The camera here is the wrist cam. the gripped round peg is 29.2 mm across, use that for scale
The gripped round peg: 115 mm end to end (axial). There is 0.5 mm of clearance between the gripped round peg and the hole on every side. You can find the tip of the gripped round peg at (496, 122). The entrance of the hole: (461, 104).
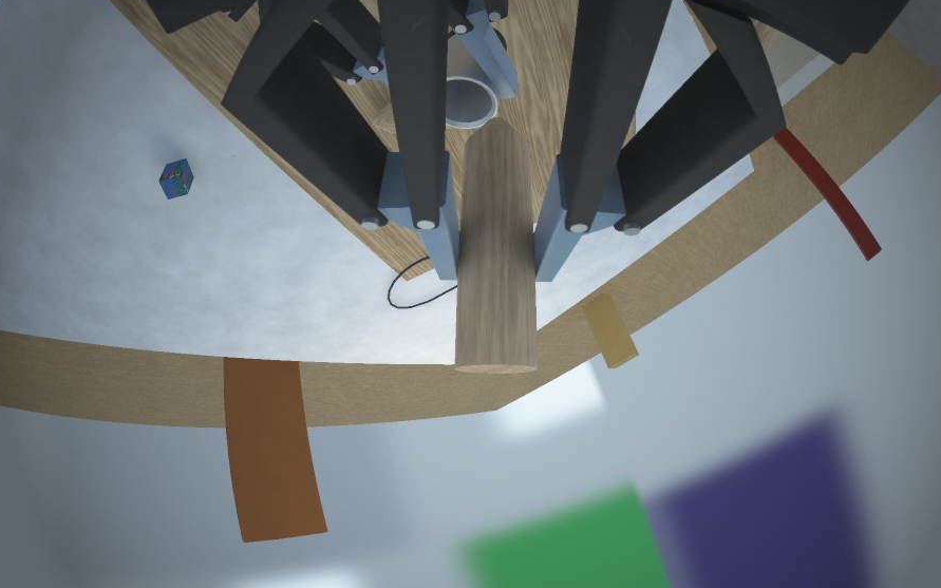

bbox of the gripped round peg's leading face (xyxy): [488, 117, 504, 127]
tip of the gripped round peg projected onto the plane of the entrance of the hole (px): (498, 109)
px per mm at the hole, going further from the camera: 1.4
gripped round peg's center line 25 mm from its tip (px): (496, 161)
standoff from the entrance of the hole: 0.97 cm
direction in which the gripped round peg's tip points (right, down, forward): [0.01, -0.96, 0.28]
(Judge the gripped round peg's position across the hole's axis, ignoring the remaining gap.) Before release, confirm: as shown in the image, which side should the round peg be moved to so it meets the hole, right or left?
Left
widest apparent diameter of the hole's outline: 60 px
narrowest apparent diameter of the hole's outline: 42 px
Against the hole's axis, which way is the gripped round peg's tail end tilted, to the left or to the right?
right
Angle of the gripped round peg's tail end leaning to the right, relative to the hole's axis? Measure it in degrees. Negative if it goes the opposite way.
5
